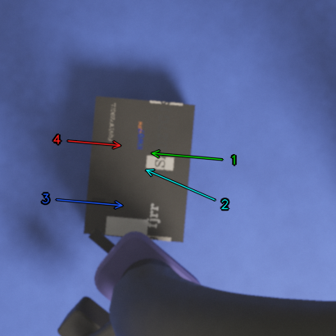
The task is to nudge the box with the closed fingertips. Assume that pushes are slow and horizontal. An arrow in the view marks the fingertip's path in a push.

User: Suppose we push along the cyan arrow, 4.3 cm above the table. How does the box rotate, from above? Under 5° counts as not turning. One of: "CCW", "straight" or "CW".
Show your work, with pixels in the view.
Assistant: The push goes from (214, 199) to (146, 170).
In the view, it goes mostly left.
The center of mass is at (139, 169).
The push's line passes through the center of mass.
Pushing left, through the center of mass, slides it with almost no turn.
Answer: straight
